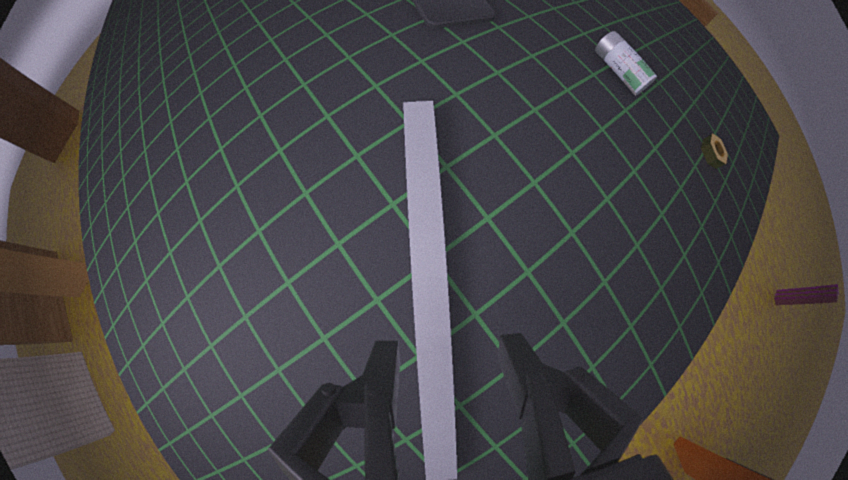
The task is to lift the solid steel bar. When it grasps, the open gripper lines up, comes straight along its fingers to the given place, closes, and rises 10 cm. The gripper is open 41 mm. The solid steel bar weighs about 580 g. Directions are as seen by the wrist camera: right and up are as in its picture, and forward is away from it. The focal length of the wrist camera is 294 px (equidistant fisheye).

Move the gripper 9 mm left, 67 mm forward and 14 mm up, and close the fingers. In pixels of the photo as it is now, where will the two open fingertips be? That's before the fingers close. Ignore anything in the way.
(393, 292) and (459, 289)

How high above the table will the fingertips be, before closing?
9 mm

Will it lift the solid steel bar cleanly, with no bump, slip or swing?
Yes.

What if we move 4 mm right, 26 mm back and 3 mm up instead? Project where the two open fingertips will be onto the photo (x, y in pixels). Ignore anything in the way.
(406, 374) and (530, 364)

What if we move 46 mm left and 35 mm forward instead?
(320, 324) and (394, 325)

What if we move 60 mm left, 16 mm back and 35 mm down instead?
(263, 424) and (352, 437)

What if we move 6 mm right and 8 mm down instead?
(413, 371) and (510, 364)

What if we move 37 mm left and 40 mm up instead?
(309, 253) and (409, 251)

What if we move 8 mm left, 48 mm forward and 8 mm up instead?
(392, 307) and (465, 304)

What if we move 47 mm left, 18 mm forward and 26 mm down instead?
(311, 380) and (390, 383)
